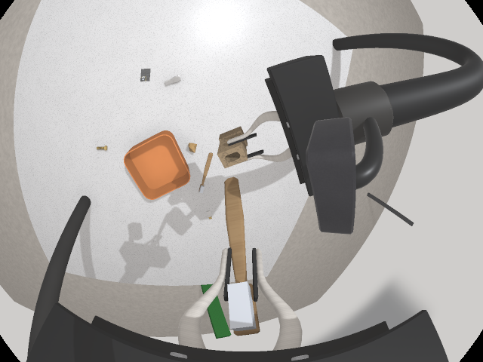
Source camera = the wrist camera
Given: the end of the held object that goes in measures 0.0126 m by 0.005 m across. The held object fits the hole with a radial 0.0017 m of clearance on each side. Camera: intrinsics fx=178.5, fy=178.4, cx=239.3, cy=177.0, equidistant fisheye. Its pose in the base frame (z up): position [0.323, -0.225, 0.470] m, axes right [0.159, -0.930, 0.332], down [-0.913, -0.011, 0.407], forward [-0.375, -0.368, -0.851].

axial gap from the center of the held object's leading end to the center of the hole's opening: 28 mm
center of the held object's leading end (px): (231, 178)
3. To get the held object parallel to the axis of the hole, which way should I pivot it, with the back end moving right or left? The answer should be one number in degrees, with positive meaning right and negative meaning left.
-4.3
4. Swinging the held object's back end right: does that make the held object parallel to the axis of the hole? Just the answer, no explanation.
no
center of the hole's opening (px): (232, 157)
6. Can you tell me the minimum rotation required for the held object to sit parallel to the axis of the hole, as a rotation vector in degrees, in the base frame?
[-4, -3, 0]
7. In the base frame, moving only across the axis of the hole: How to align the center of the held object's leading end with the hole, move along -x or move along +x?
+x
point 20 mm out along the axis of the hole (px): (232, 167)
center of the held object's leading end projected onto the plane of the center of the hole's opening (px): (231, 163)
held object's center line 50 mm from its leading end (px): (234, 219)
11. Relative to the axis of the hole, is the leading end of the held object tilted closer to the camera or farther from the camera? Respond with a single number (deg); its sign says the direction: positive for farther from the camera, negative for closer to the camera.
2.1
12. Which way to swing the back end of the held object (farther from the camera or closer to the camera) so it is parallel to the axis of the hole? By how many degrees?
farther, 2.1°
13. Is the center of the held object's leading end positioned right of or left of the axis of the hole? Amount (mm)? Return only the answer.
0 mm
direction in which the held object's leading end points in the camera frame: [-0.09, -0.54, 0.84]
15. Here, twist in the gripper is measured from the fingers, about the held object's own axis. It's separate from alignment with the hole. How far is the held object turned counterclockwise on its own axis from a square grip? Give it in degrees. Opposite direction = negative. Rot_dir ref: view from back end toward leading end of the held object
12.7
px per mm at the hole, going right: 1.0
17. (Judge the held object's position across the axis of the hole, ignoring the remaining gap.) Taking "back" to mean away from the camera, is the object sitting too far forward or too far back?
too far back
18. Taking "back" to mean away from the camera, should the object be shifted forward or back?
forward
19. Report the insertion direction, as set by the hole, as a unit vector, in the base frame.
[0.21, -0.29, -0.94]
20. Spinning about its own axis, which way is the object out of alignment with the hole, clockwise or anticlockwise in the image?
It's out clockwise.
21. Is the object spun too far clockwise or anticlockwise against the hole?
clockwise
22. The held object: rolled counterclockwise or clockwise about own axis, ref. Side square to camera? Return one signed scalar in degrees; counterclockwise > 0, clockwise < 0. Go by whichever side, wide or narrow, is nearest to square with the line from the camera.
9.9
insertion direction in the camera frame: [-0.01, -0.57, 0.82]
